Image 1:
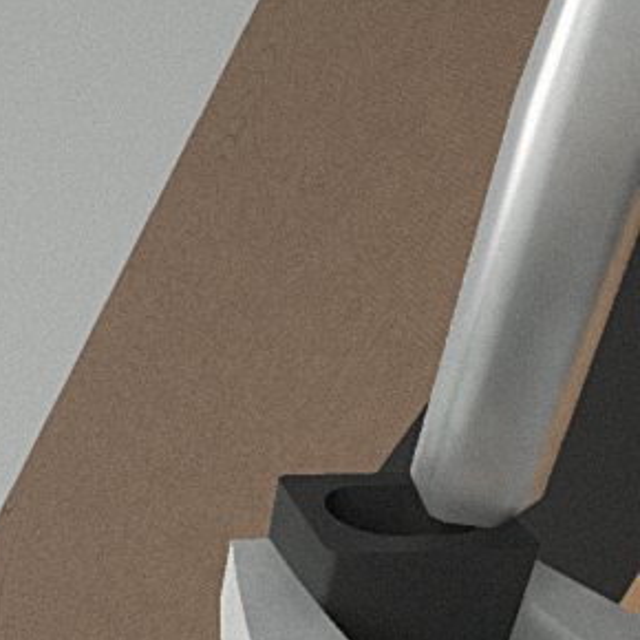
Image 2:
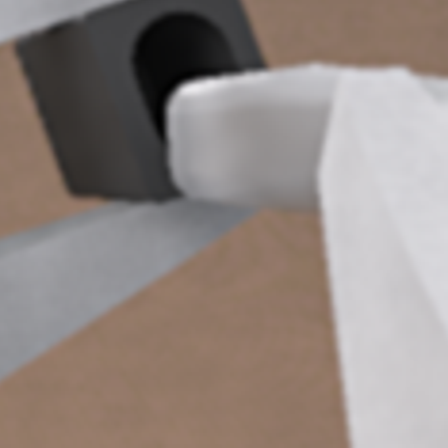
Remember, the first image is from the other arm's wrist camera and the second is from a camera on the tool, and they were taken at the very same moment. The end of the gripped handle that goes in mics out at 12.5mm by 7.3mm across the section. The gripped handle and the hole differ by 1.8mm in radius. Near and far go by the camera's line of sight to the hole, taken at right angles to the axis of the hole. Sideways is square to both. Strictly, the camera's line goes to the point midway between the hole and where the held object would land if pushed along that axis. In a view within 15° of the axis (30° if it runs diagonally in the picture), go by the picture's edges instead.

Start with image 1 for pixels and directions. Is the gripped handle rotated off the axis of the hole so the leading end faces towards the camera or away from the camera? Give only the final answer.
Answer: away
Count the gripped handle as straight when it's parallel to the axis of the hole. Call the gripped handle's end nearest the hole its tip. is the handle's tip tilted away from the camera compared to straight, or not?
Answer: yes
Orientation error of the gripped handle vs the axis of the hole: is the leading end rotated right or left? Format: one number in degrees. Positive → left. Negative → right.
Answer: 1
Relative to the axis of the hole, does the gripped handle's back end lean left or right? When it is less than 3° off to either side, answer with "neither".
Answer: neither
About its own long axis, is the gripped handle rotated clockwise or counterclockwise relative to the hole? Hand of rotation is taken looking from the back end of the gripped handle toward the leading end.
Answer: clockwise
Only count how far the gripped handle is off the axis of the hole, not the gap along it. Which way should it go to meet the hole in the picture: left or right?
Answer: Left
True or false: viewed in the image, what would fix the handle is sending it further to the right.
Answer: False
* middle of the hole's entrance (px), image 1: [401, 509]
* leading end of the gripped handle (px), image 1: [464, 513]
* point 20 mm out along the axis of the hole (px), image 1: [446, 331]
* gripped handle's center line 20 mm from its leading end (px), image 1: [521, 337]
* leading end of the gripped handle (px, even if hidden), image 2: [195, 141]
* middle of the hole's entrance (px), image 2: [190, 84]
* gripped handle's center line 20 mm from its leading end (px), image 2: [248, 141]
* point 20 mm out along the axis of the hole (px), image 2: [252, 73]
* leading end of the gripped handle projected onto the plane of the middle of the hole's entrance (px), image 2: [195, 141]
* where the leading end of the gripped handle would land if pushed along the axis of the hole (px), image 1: [464, 516]
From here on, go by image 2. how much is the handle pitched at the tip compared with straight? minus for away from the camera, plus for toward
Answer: -3°
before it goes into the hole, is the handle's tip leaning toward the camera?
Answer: no
